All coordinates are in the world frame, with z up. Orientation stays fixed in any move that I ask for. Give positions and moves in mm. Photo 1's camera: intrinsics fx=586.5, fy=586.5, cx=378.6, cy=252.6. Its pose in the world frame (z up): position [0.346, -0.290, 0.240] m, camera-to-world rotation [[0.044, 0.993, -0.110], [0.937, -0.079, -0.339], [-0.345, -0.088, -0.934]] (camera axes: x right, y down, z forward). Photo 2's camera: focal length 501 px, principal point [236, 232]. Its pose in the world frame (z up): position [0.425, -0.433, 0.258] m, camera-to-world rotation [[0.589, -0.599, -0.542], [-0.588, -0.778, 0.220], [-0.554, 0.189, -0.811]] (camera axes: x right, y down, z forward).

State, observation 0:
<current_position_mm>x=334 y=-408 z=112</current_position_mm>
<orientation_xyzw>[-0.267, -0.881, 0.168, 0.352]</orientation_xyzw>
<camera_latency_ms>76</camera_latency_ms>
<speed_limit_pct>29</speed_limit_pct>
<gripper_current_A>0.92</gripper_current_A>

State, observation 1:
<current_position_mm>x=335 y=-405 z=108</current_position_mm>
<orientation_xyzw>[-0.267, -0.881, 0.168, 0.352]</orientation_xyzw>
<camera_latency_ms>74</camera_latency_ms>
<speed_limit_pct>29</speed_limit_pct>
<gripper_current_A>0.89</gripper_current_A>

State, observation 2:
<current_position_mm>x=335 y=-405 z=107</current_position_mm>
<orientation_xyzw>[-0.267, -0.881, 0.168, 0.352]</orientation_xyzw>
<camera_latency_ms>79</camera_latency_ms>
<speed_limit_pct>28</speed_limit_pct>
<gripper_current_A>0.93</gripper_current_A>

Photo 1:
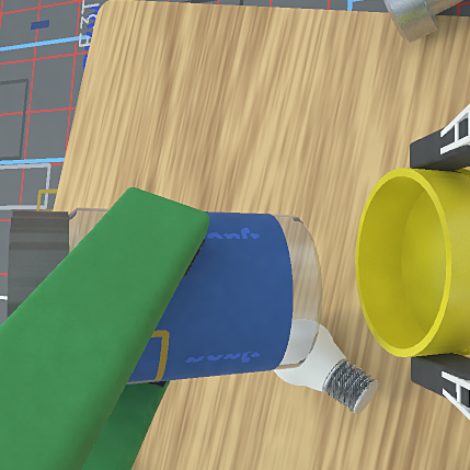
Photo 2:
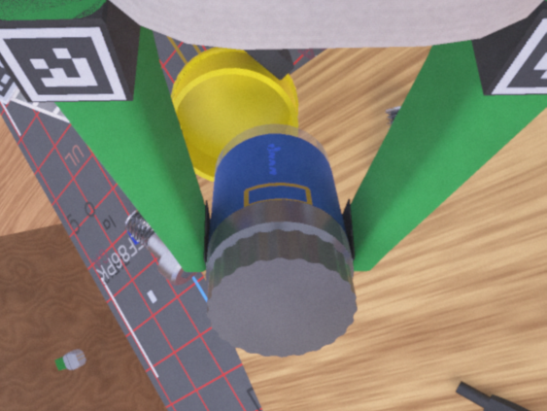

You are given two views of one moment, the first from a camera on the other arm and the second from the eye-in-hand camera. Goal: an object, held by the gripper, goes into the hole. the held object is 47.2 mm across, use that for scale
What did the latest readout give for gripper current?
0.93 A
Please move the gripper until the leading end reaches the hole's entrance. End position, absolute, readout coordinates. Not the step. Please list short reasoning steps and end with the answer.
Now at x=335 y=-405 z=107
Move by x=-7 y=30 z=-11
x: 335 - 7 = 328
y: -405 + 30 = -375
z: 107 - 11 = 96
Answer: x=328 y=-375 z=96
